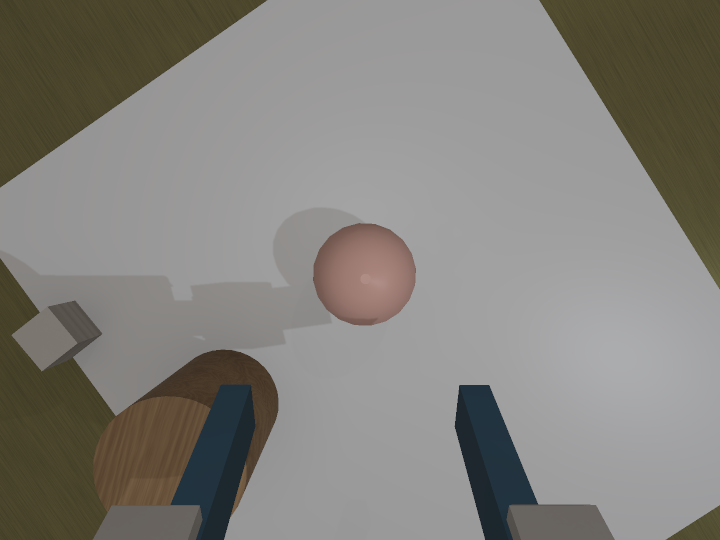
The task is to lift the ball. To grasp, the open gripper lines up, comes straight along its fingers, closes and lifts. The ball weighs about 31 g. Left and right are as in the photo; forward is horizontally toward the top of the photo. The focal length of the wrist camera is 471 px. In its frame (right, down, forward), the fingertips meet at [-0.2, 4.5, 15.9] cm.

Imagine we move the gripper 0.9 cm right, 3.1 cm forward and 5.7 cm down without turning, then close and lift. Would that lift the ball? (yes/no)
yes

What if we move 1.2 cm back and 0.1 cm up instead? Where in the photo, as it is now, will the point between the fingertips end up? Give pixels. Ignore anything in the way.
[355, 440]

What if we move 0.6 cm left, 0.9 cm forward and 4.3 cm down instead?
[340, 348]

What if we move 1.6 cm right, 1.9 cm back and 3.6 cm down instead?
[394, 417]
